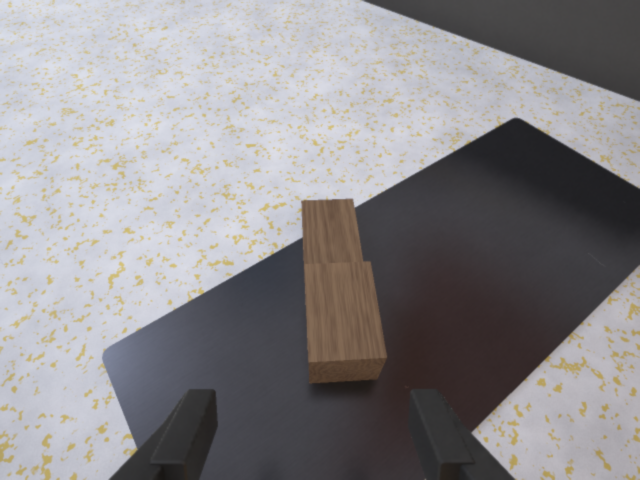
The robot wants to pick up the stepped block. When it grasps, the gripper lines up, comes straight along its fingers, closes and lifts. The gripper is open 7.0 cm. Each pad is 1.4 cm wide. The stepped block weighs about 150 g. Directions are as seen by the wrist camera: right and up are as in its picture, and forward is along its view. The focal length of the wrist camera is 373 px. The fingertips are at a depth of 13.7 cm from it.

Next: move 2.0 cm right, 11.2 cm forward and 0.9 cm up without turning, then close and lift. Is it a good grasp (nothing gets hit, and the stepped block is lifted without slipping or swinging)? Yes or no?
Yes

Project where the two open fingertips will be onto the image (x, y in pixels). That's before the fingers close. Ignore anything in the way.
[293, 319] and [398, 319]

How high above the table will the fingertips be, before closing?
4.7 cm
